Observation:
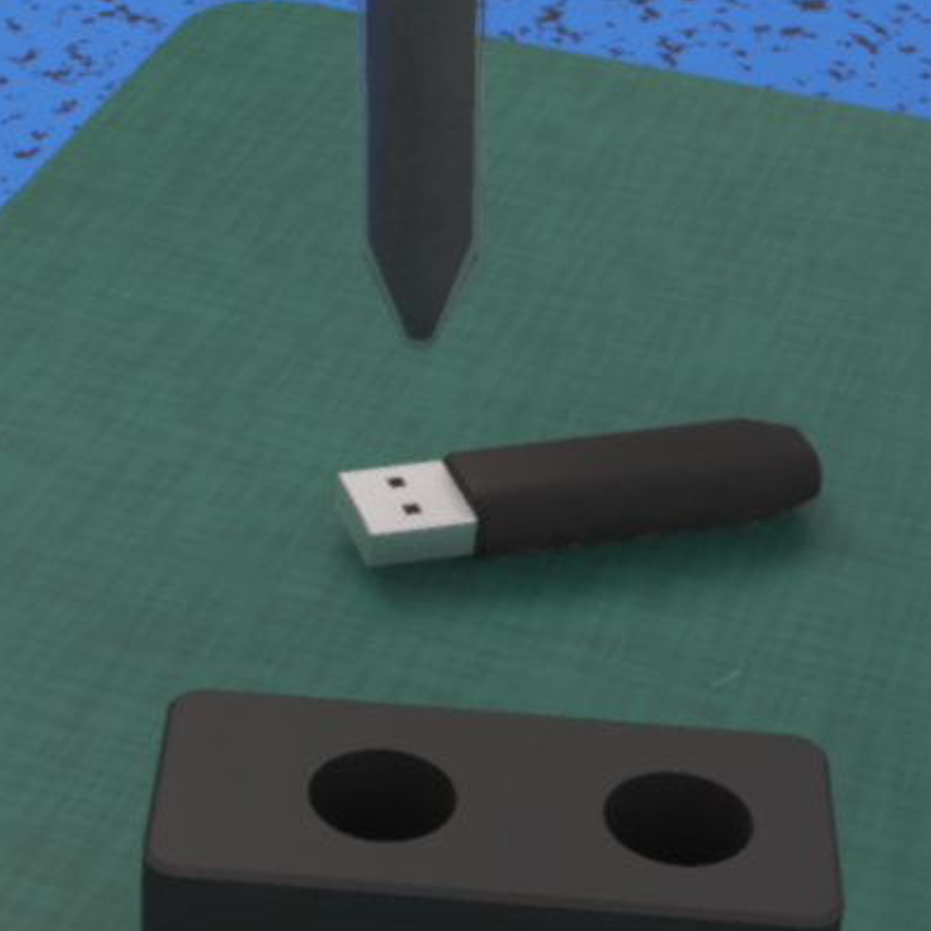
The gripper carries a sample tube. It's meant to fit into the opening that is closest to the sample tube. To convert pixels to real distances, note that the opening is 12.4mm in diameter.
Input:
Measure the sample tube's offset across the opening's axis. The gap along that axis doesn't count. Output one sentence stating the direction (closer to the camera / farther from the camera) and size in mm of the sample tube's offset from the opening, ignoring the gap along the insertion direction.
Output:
The sample tube is 3.0 mm closer to the camera.
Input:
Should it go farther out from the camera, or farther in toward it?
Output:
Farther out from the camera, 3.0 mm.
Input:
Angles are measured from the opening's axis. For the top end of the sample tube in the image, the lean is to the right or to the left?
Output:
left
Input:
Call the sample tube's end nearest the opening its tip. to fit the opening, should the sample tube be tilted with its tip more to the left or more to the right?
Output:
left
